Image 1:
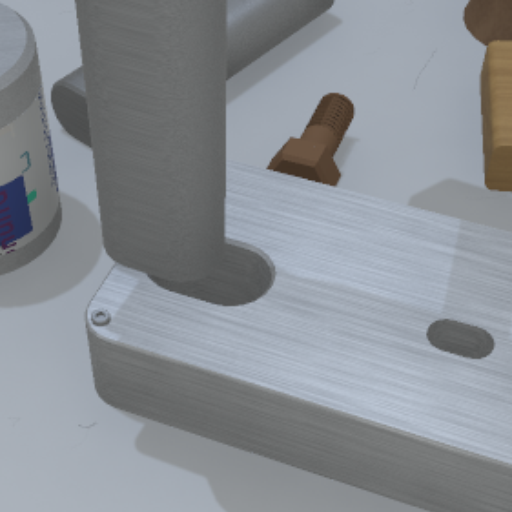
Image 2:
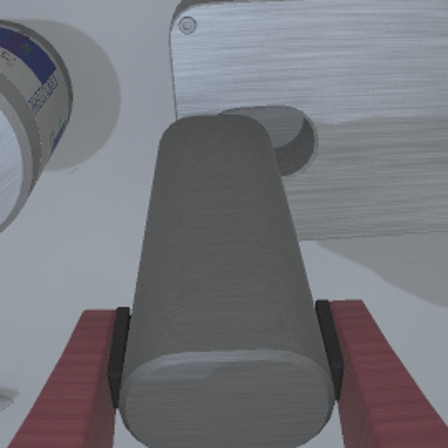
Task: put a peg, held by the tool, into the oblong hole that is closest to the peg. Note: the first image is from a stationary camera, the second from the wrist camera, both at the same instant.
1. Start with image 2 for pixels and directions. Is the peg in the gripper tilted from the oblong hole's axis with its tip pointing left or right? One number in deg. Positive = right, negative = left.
0

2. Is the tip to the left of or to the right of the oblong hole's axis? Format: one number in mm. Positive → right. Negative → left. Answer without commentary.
-12.5

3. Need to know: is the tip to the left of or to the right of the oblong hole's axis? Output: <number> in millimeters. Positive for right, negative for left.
-12.5

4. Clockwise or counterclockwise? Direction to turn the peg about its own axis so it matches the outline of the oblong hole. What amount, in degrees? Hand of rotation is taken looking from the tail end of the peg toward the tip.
2° counterclockwise
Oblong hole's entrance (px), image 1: (209, 266)
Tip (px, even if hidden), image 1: (164, 249)
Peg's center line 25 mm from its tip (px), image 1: (159, 171)
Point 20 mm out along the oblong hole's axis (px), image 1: (208, 205)
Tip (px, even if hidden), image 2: (215, 149)
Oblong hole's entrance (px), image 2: (259, 145)
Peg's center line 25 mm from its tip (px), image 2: (217, 183)
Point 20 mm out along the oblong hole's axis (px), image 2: (265, 171)
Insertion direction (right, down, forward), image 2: [0.01, -0.48, 0.88]
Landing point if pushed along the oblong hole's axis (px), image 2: (215, 147)
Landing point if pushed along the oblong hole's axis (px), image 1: (164, 253)
